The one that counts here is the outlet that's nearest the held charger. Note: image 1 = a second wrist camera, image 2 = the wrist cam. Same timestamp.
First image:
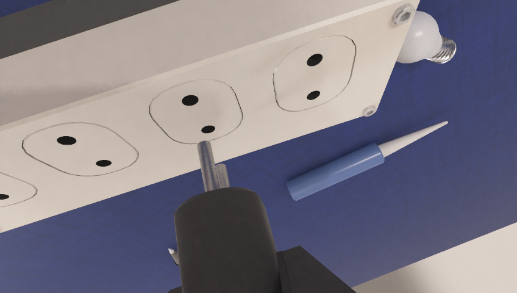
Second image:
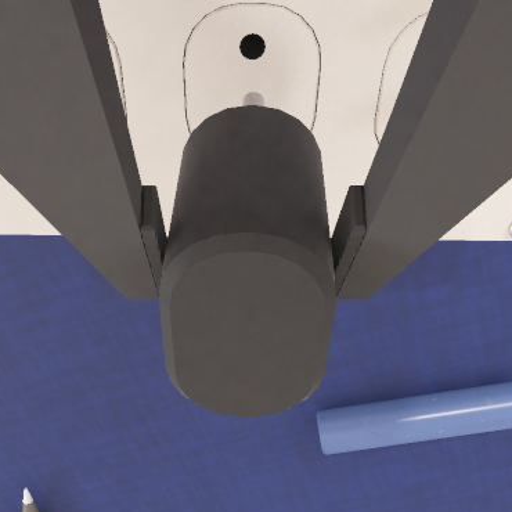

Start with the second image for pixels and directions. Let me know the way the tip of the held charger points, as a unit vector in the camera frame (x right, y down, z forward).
[0.04, -0.71, 0.70]
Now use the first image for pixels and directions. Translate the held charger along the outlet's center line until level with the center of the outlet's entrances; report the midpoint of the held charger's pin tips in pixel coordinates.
(205, 123)
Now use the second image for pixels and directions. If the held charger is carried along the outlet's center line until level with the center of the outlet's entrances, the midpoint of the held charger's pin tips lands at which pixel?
(251, 113)
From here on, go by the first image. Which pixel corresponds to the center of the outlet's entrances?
(200, 116)
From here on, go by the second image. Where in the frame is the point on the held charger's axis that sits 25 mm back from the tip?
(249, 217)
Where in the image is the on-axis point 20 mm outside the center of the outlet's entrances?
(251, 138)
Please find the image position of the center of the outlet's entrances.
(251, 91)
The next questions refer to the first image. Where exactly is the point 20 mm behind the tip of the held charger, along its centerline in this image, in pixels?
(223, 211)
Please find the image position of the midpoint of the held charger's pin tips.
(212, 155)
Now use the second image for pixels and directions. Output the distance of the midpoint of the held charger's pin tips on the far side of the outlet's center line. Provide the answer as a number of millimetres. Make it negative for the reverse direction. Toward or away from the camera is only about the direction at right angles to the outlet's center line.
5.1
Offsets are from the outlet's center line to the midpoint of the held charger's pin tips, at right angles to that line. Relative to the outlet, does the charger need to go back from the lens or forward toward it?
Forward toward the lens, 5.1 mm.
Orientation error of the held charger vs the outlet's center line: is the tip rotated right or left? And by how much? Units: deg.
1° right
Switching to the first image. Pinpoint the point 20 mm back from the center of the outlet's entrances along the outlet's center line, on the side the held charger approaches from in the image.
(211, 166)
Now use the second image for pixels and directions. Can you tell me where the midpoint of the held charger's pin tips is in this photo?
(252, 145)
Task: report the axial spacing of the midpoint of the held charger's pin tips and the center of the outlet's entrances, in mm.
13.6
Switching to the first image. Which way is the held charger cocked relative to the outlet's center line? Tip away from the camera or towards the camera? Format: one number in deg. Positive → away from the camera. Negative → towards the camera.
0
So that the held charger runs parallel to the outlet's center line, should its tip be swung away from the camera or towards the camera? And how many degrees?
0°
